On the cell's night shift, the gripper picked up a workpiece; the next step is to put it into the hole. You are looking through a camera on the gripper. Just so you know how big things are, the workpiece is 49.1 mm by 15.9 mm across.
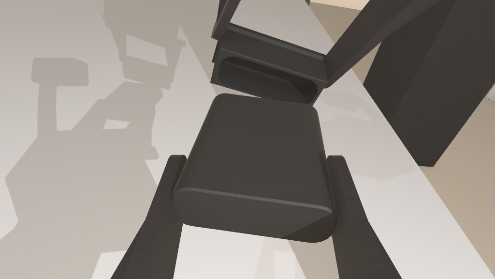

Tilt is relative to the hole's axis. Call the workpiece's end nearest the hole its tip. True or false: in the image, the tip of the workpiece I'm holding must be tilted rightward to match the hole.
False

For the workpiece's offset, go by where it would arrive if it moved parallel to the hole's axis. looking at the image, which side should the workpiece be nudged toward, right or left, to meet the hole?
right

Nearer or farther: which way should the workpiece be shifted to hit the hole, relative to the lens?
Nearer

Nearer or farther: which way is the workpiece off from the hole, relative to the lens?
Farther

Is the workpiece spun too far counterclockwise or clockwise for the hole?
Counterclockwise

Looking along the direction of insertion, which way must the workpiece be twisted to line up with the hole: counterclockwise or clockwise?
clockwise

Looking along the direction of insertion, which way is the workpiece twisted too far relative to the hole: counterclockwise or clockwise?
counterclockwise

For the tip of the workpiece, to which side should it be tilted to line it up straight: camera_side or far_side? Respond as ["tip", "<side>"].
["tip", "camera_side"]

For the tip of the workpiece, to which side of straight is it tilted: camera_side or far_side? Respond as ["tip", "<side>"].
["tip", "far_side"]

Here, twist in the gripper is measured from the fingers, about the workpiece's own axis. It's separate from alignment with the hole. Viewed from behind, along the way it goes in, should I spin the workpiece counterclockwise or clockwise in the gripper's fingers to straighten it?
counterclockwise
